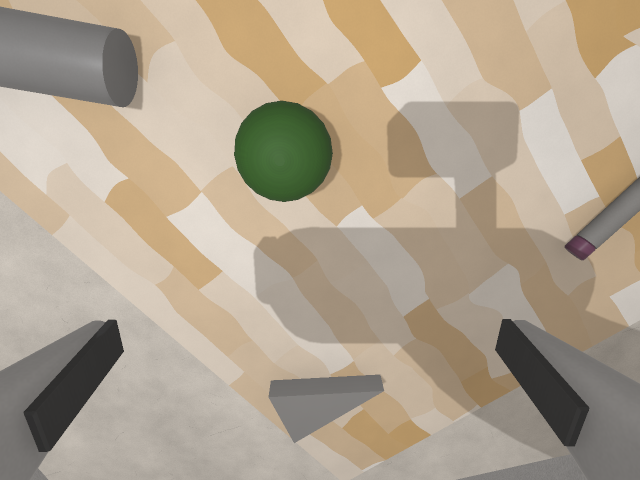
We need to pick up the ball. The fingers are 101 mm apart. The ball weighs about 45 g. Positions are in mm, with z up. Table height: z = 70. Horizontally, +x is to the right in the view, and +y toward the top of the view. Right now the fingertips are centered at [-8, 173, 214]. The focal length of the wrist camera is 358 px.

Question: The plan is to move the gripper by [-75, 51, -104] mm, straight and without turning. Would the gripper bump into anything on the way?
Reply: Yes.

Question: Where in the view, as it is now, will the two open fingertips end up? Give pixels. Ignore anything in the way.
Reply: [48, 113] and [260, 115]

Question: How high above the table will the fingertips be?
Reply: 40 mm

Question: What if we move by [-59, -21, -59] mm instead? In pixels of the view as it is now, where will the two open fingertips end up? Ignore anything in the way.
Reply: [62, 293] and [293, 292]

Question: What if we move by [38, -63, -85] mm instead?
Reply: [291, 332] and [472, 332]

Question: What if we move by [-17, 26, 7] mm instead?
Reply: [2, 259] and [458, 260]

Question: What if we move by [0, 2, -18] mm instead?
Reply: [147, 293] and [472, 293]

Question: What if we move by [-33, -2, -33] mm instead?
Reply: [73, 283] and [360, 283]

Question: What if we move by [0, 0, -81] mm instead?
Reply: [205, 229] and [416, 230]

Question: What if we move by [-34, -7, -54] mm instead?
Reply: [106, 268] and [352, 269]
